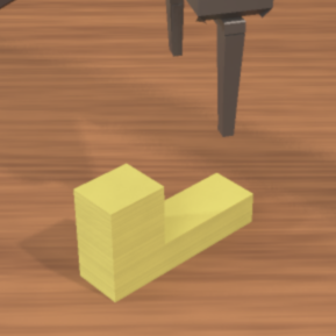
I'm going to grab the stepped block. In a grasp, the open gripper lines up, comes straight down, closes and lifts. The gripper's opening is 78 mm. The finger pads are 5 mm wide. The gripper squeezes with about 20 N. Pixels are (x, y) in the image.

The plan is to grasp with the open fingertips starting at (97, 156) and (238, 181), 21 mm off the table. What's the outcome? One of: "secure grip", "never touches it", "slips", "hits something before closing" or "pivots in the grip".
never touches it
